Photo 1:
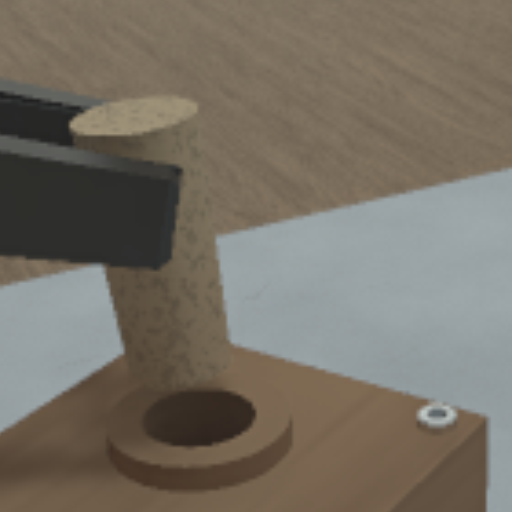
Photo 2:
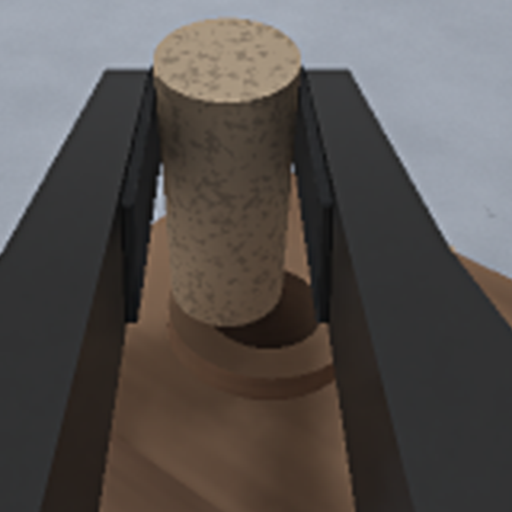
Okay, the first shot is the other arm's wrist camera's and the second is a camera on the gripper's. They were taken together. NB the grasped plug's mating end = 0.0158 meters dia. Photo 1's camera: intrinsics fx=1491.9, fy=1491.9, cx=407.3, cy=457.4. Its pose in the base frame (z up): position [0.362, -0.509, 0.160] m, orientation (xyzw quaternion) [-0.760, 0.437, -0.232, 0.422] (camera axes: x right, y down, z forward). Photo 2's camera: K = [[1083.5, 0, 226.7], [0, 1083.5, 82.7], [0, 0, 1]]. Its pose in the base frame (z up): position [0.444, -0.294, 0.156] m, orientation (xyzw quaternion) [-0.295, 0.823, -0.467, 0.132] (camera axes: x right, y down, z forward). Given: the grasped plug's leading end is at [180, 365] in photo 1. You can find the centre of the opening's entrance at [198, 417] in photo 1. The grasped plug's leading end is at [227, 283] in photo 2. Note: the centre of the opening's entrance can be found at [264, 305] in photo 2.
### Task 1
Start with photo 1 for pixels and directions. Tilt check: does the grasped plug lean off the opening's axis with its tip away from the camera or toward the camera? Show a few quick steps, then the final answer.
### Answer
If it were straight, the grasped plug would be seen about 62° from end-on
It's seen about 65° from end-on
Its top leans 65 - 62 = 3° away from the camera, so its tip points toward the camera
So: Toward
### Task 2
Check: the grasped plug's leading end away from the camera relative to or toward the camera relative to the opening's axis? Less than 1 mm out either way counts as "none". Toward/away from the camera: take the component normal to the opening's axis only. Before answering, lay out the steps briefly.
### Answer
Photo 1: tip at [180, 365], opening at [198, 417]
Photo 2: tip at [227, 283], opening at [264, 305]
Let g be the gap along the axis, d the offset away from photo 1's camera, and s the offset to the right in photo 1
s ≈ -1.7 mm
In photo 1 it looks 7.6 mm out along the axis: 0.86 g + 0.51 d = 7.6
In photo 2 it looks -5.2 mm across the axis (right is positive): -0.99 d - 0.16 s = -5.2
Solving: g = 5.6 mm, d = 5.5 mm
So: Away
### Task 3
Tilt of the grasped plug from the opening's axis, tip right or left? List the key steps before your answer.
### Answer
Tip at [180, 365]
30 mm back along its center line: [142, 164]
If it were straight, that would be at [158, 167]
The difference has a component of 15.3 px left
At about 7.61 px/mm, that's 15.3 / 7.61 = 2.0 mm
Its top leans asin(2.0 / 30) = 4° that way, so its tip points right
So: Right
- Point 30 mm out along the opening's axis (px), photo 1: [177, 221]
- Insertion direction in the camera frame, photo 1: [0.02, 0.84, 0.54]
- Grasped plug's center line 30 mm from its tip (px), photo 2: [227, 104]
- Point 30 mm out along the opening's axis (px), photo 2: [282, 125]
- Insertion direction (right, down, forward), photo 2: [-0.06, 0.85, 0.53]
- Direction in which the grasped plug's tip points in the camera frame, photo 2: [0.00, 0.81, 0.59]
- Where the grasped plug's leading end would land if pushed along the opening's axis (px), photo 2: [224, 314]
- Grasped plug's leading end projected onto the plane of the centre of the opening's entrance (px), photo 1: [184, 399]
